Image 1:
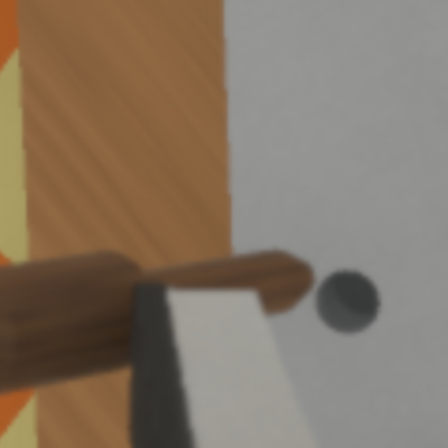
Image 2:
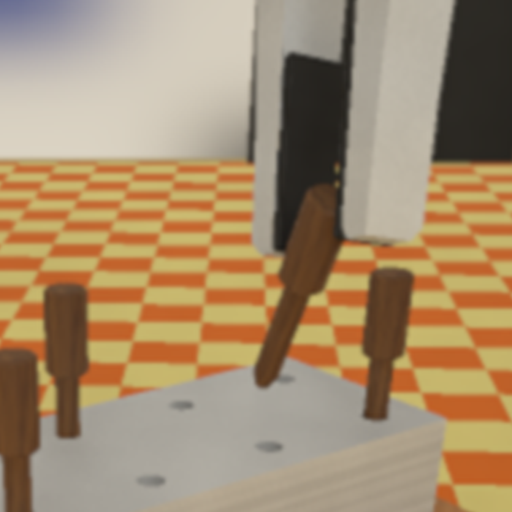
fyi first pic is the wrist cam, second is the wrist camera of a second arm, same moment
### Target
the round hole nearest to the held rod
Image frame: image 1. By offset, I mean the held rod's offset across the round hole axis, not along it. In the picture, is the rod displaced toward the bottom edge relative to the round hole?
No

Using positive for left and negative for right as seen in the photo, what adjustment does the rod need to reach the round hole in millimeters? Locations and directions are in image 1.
-1.4 mm

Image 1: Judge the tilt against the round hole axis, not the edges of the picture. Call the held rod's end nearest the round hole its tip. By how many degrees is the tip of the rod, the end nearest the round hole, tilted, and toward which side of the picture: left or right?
24° to the right
